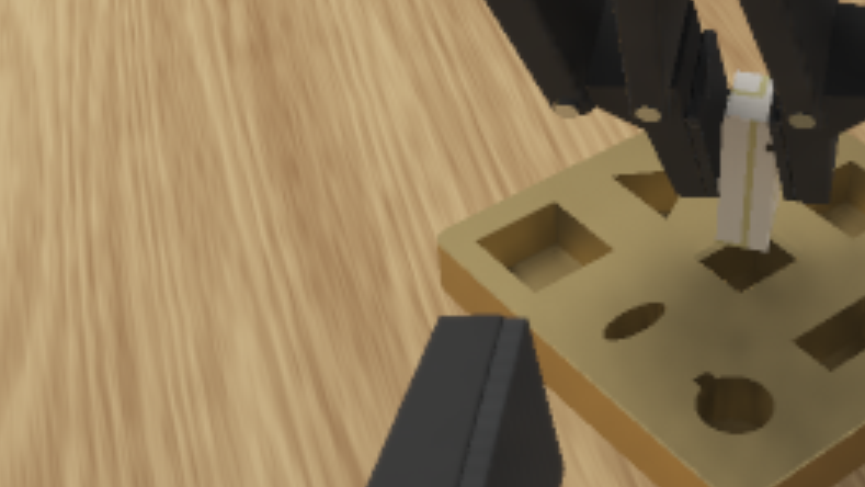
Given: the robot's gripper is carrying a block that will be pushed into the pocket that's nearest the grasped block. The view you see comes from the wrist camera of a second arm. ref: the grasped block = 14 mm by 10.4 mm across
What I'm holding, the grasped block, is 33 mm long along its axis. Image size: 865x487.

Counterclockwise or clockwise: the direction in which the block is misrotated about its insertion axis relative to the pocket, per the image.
counterclockwise
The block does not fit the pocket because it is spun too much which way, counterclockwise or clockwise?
counterclockwise
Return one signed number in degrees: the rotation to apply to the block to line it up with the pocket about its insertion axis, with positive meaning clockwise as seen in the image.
38
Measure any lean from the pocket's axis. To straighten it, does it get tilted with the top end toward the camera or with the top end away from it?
Top away
